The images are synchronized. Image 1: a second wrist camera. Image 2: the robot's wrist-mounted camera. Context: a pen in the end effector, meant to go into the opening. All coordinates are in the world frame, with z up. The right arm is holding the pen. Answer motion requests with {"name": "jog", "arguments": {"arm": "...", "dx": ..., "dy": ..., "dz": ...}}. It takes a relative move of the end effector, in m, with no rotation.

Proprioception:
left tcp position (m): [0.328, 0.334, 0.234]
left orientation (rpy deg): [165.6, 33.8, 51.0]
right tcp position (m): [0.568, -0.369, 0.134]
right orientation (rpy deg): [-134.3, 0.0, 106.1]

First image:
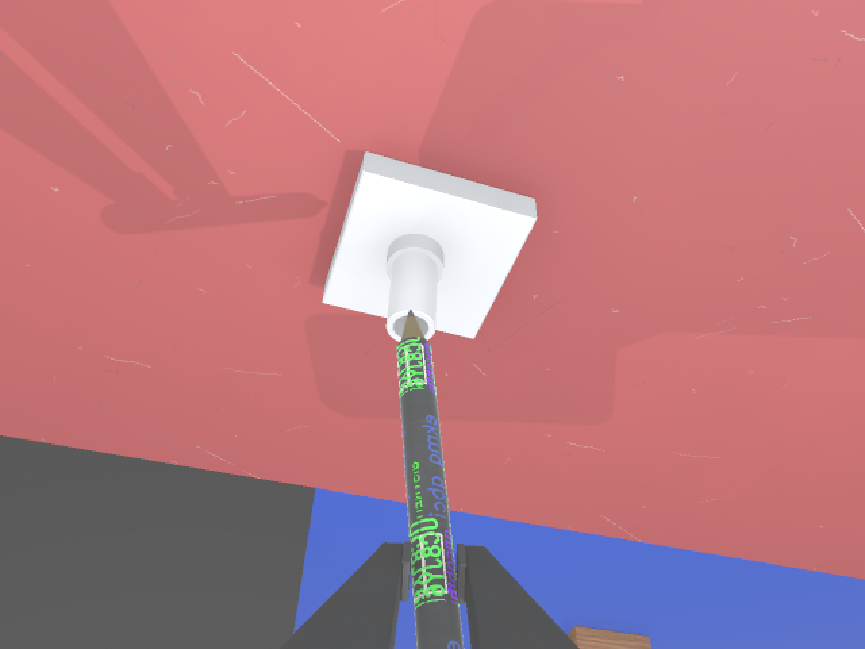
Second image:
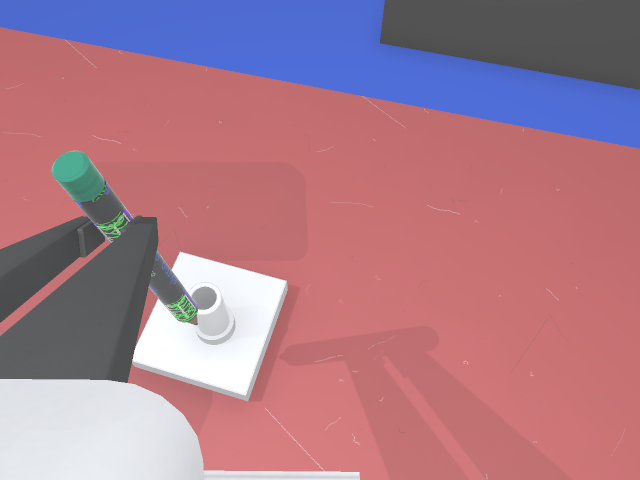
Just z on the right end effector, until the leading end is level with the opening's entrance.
{"name": "jog", "arguments": {"arm": "right", "dx": 0.000, "dy": 0.000, "dz": -0.007}}
